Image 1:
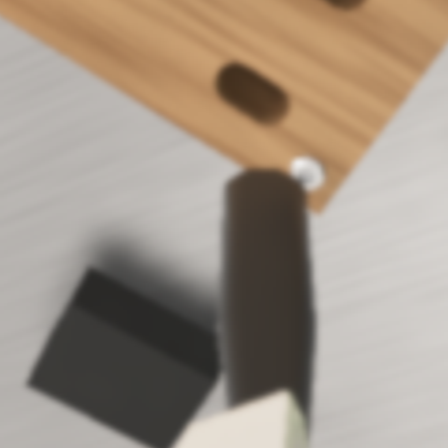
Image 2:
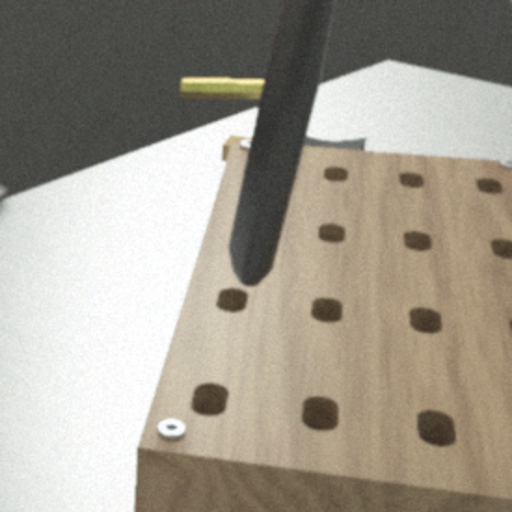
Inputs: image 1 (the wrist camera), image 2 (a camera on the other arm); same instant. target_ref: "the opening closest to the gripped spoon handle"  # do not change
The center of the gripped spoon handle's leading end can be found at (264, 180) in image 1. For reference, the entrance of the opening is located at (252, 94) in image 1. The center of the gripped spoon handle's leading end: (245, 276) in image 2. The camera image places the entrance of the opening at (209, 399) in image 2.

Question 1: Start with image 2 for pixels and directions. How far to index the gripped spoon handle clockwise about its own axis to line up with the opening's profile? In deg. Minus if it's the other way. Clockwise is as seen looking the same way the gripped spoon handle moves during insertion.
+30

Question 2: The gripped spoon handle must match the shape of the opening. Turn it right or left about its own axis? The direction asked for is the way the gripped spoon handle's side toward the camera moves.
Left

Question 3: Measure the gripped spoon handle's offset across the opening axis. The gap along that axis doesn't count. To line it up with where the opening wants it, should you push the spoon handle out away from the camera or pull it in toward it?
Push out

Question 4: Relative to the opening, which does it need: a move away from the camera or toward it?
away

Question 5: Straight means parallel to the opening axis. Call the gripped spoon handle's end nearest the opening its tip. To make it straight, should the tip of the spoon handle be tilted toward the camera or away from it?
The tip should be tilted 6° toward the camera.

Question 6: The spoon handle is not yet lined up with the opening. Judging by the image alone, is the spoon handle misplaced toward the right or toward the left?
Toward the right

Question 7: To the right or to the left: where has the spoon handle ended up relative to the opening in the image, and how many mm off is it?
To the right, 4.1 mm
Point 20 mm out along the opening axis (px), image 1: (231, 157)
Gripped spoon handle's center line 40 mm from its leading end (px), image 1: (268, 353)
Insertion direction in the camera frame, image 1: [0.11, -0.66, 0.75]
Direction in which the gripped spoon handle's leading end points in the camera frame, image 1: [-0.03, -0.64, 0.77]
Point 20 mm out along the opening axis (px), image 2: (218, 307)
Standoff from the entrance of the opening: 28.6 mm
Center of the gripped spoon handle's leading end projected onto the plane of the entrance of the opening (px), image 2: (229, 413)
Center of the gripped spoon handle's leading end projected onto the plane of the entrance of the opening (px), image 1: (291, 86)
